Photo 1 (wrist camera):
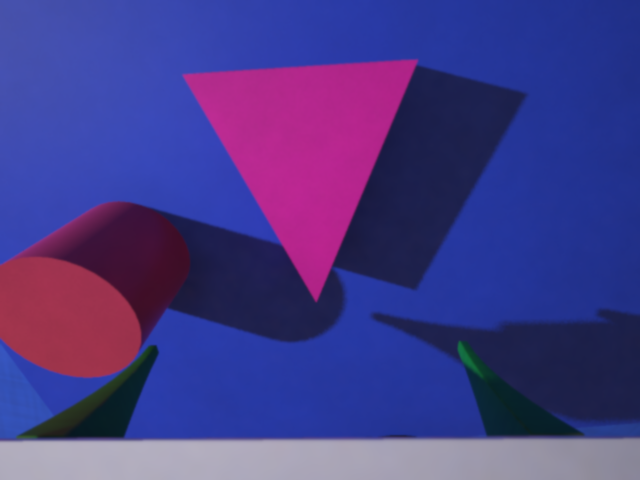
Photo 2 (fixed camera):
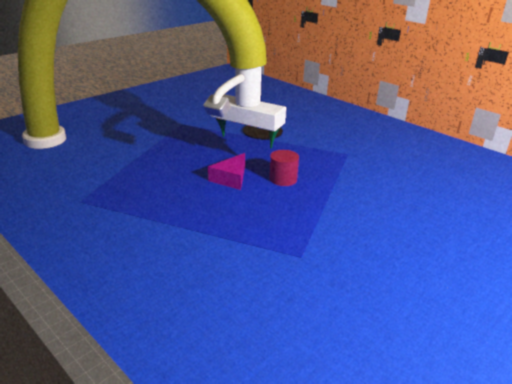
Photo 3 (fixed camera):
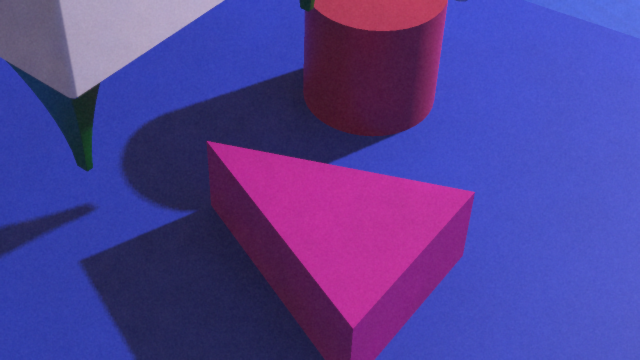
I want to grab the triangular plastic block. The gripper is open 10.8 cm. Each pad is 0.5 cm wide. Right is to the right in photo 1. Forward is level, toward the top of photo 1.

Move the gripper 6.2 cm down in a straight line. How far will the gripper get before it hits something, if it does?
About 3.4 cm
